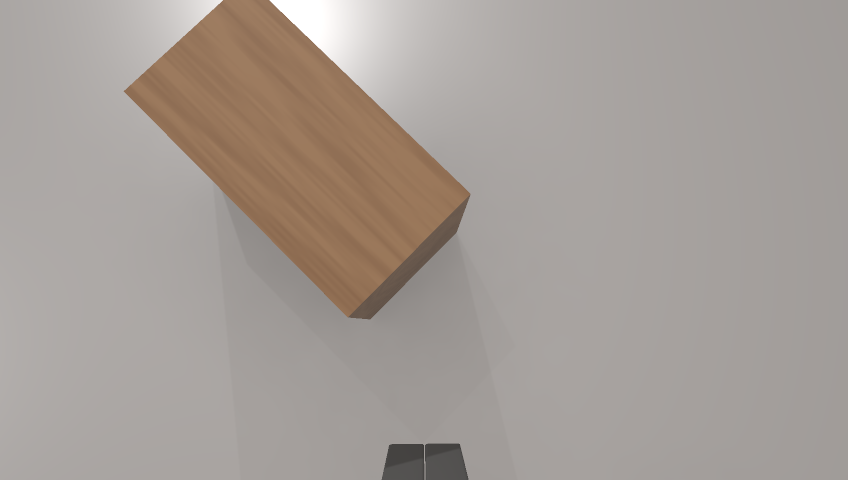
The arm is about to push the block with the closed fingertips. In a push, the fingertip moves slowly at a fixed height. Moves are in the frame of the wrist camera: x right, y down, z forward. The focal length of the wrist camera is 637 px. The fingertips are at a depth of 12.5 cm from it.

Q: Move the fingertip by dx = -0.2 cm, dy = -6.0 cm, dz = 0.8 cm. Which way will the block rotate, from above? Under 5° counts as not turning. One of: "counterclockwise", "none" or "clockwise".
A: counterclockwise
